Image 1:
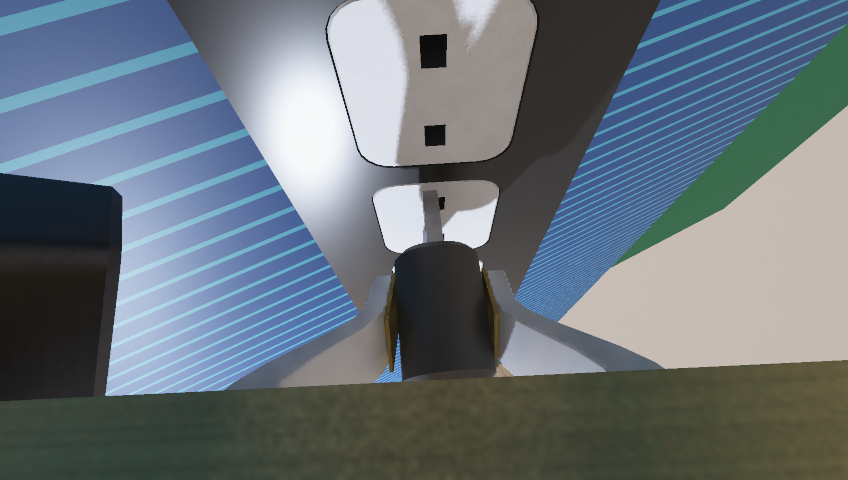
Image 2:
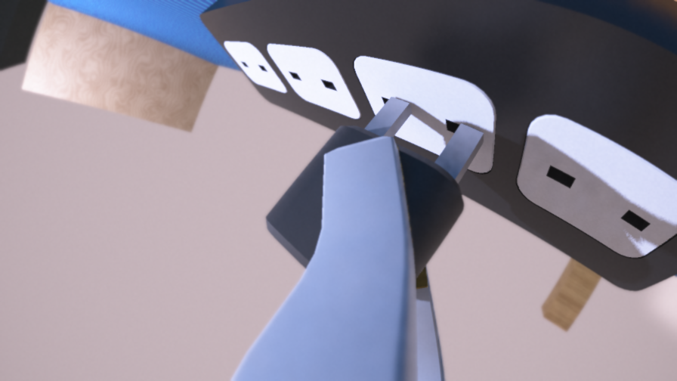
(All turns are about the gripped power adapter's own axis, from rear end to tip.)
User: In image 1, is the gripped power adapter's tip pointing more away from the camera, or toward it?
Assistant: Away

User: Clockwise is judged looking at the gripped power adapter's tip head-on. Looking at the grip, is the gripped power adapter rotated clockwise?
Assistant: No
